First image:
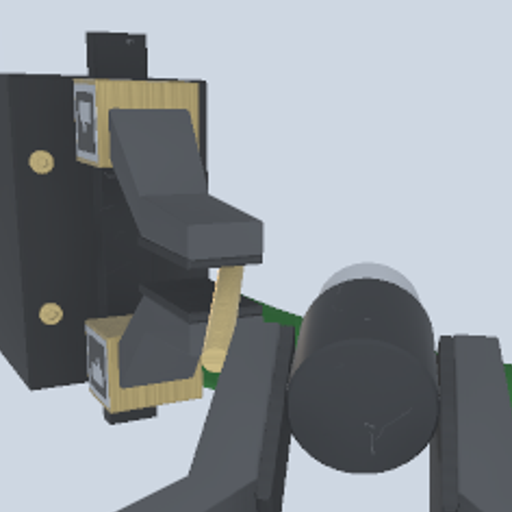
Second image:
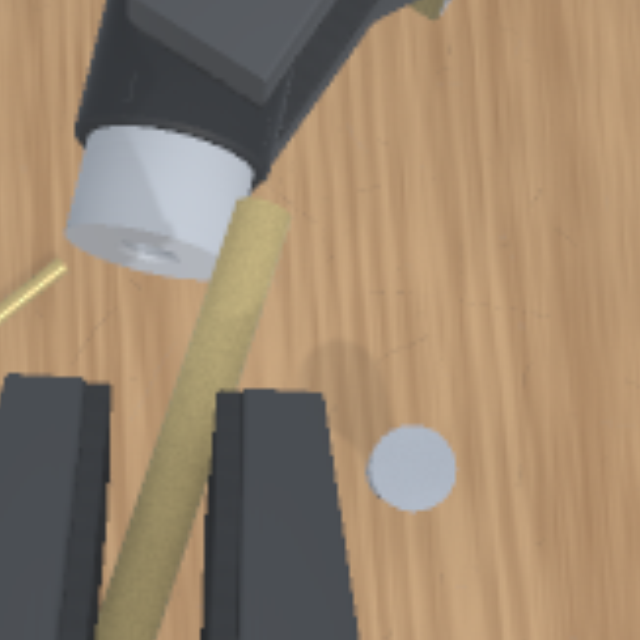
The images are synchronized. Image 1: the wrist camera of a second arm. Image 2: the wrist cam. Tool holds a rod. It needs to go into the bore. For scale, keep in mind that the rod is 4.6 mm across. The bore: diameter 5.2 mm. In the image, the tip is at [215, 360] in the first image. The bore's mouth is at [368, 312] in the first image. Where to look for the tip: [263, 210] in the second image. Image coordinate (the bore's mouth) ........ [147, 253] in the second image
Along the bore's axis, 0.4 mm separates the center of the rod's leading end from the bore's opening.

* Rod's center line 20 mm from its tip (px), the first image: [226, 299]
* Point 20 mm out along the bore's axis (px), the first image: [371, 265]
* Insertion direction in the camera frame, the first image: [-0.04, 0.42, -0.91]
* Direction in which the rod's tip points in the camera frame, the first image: [0.04, 0.50, -0.86]
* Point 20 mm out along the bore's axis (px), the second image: [98, 458]
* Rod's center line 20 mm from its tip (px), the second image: [186, 445]
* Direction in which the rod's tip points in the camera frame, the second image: [0.31, -0.91, 0.26]
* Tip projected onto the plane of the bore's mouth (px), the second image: [264, 206]
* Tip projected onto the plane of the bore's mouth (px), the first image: [215, 361]

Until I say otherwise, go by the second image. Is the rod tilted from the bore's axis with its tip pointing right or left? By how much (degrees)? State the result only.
Right, 5°

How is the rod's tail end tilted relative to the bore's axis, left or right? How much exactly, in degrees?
Left, 5°

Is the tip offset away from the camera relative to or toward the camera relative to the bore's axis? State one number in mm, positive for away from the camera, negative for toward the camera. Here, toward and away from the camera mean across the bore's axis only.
-24.1

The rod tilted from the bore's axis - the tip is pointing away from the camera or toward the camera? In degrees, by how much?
Away, 5°

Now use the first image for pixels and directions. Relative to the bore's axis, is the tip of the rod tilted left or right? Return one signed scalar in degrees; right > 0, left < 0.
6

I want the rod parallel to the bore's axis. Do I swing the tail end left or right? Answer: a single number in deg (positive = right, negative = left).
6
